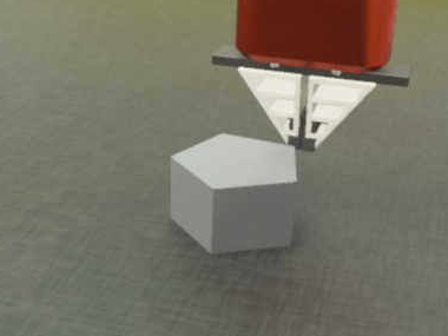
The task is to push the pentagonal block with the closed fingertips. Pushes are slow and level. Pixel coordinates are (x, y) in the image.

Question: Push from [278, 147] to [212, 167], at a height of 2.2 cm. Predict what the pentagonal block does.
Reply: It slides, and turns counterclockwise by about 20° (seen from above).

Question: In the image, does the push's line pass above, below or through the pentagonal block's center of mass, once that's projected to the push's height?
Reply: Above it

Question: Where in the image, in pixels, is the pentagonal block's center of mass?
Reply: [237, 191]
